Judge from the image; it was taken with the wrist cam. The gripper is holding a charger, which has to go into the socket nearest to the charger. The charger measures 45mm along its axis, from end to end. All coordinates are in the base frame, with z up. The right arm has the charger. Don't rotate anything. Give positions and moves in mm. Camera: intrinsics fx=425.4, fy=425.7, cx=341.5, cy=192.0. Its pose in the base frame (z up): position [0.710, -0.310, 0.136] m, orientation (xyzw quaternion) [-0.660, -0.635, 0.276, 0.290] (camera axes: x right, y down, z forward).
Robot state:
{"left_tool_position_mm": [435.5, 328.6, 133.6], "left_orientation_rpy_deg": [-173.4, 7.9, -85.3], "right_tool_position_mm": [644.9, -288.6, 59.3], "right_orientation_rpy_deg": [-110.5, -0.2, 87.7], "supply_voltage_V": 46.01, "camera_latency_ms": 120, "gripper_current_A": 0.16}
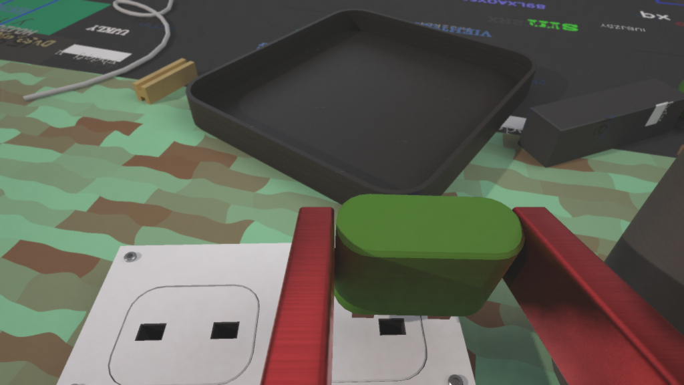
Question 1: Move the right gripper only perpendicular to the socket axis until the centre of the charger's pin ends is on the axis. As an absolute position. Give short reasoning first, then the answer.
Now at [644.9, -288.6, 59.3]
Move by [0.4, -12.8, 0.0]
x: 644.9 + 0.4 = 645.3
y: -288.6 - 12.8 = -301.4
z: 59.3 + 0.0 = 59.3
Answer: [645.3, -301.4, 59.3]
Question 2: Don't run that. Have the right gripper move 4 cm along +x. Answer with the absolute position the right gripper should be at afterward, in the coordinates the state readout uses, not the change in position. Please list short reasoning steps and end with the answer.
Now at [644.9, -288.6, 59.3]
Move by [40.0, 0.0, 0.0]
x: 644.9 + 40.0 = 684.9
y: -288.6 + 0.0 = -288.6
z: 59.3 + 0.0 = 59.3
Answer: [684.9, -288.6, 59.3]
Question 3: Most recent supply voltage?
46.01 V
